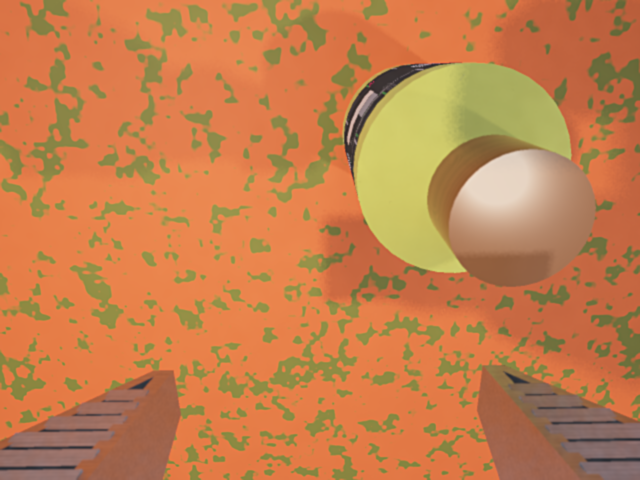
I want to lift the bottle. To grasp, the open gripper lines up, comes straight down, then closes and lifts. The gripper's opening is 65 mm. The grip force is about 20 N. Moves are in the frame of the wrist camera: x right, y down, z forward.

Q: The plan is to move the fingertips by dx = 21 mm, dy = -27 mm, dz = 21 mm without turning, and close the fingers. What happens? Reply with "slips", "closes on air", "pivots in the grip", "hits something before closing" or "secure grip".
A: slips

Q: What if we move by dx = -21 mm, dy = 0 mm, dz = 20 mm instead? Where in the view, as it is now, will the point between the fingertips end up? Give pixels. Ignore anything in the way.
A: [247, 365]

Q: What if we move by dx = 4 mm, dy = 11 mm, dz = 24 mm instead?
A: [340, 403]

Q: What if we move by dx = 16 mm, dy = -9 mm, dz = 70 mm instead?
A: [367, 303]
